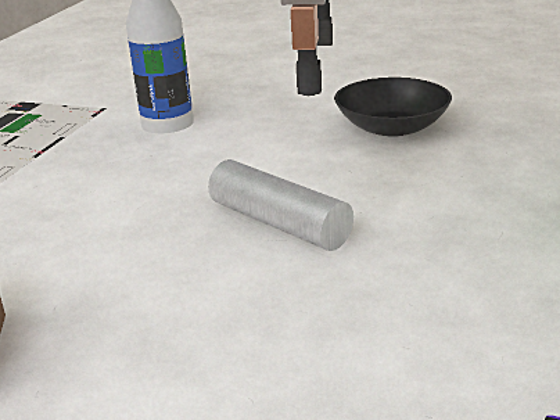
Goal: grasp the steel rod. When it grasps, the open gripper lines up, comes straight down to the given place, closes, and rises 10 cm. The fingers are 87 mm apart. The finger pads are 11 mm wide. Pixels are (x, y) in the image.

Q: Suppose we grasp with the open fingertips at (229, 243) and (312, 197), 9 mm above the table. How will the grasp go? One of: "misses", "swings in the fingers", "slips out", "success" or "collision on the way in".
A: success
